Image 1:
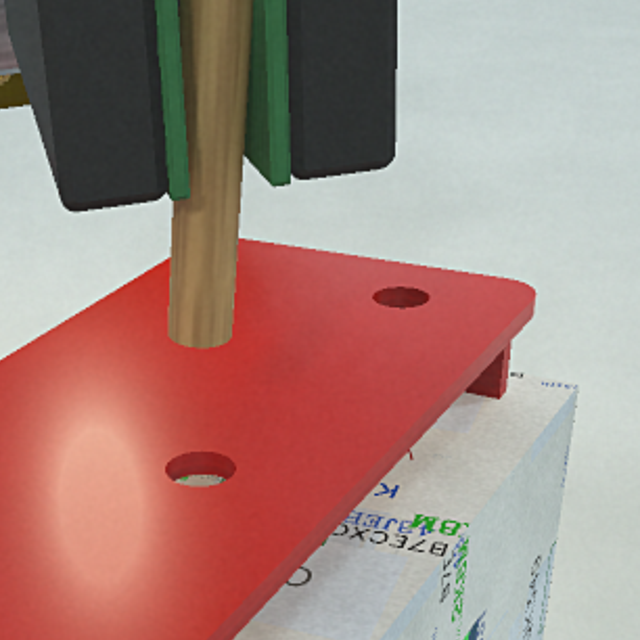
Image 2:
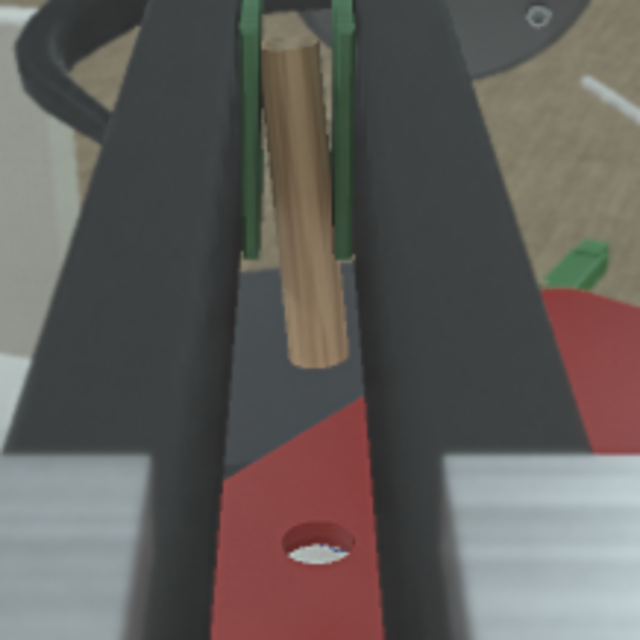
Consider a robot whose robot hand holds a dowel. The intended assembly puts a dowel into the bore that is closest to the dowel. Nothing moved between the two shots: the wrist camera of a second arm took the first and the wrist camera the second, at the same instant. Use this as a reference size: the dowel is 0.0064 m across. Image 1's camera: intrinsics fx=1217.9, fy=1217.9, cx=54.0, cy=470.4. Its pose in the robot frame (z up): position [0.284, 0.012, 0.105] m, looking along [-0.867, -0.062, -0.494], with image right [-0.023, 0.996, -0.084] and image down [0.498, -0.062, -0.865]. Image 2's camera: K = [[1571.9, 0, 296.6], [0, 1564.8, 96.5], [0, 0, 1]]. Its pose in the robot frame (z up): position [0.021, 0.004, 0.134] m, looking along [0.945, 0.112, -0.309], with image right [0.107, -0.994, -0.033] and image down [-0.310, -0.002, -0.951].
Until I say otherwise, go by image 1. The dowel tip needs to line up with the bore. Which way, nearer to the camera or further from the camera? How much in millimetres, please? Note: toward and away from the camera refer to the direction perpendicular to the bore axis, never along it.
6 mm further
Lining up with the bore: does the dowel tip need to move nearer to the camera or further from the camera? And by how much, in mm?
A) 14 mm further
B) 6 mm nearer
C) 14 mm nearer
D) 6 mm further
D
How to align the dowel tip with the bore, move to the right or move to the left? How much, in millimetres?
0 mm
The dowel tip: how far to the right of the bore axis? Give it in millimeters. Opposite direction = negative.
0
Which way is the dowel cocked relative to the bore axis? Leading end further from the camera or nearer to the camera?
Further
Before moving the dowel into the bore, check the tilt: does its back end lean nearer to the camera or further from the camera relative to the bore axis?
Nearer
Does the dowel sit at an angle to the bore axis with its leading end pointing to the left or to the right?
Left
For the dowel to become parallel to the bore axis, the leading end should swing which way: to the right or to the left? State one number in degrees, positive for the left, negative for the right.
-4
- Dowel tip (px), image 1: x=199, y=333
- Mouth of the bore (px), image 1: x=200, y=468
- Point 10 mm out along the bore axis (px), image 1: x=198, y=388
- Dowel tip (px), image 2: x=319, y=355
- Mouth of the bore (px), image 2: x=317, y=541
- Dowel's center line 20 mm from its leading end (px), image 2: x=301, y=179
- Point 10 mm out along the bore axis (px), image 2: x=315, y=460
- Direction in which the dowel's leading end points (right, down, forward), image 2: [0.09, 0.96, 0.26]
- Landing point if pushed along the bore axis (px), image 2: x=323, y=509
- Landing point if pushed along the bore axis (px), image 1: x=204, y=496
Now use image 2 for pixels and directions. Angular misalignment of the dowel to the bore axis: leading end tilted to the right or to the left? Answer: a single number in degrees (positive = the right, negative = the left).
4
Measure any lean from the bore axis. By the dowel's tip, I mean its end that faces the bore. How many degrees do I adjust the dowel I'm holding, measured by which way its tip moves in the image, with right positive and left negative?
-4°
